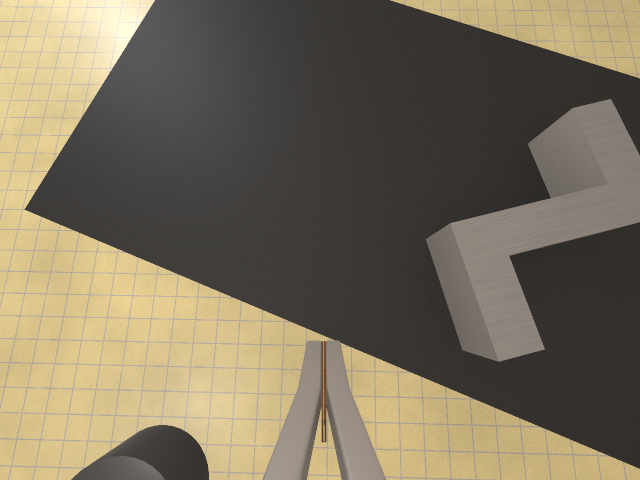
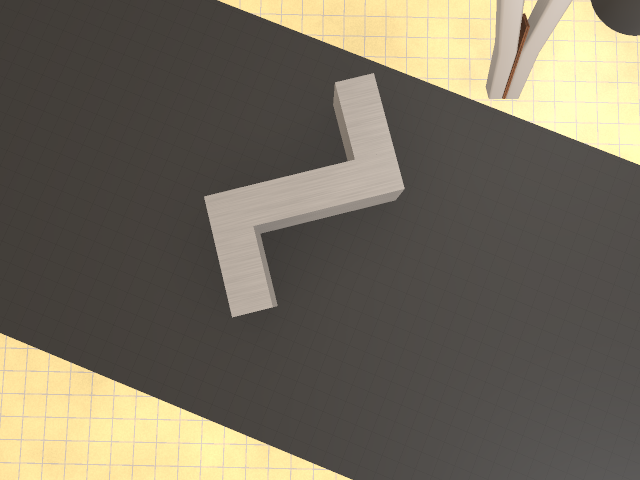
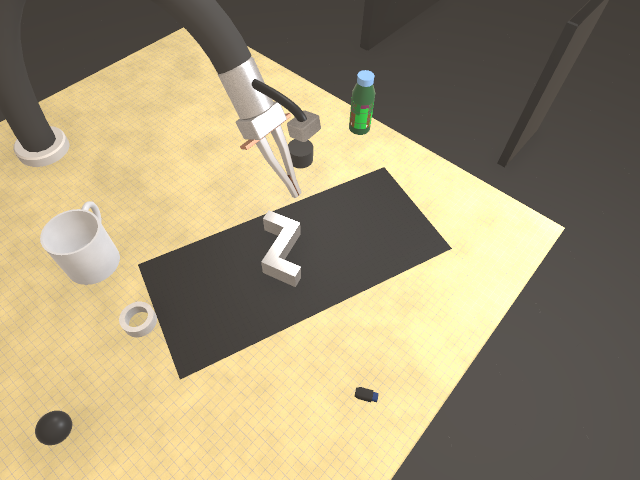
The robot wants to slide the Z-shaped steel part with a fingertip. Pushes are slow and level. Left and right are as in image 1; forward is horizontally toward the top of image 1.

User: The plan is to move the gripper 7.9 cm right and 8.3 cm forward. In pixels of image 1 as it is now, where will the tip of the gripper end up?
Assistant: (475, 182)

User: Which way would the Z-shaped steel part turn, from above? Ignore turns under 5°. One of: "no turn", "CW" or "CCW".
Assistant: CW
